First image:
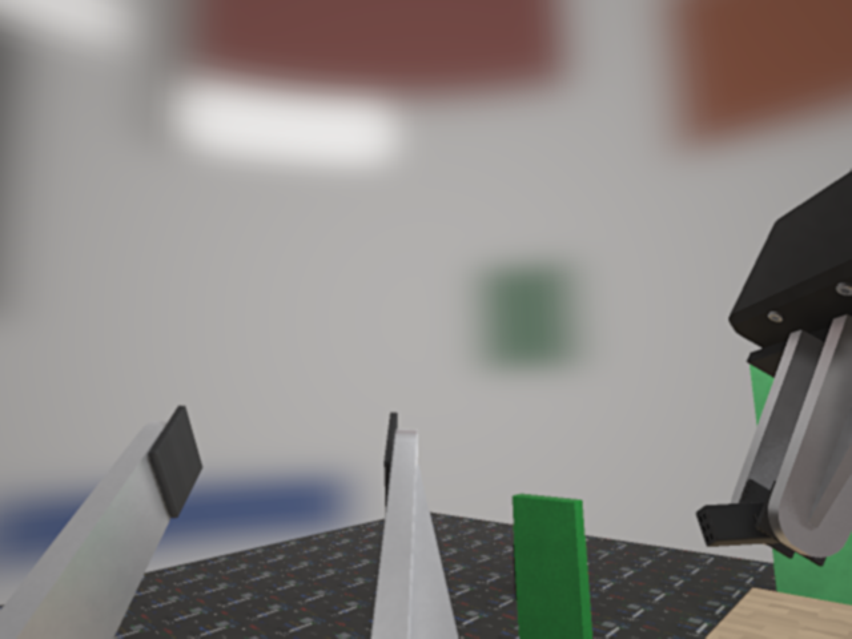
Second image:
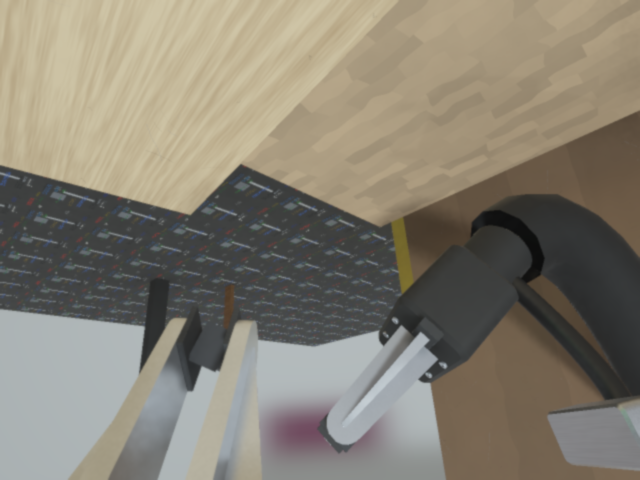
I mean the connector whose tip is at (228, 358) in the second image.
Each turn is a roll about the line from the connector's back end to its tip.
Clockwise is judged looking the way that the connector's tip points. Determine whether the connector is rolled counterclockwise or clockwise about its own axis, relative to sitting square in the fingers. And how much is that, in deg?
21.0° clockwise
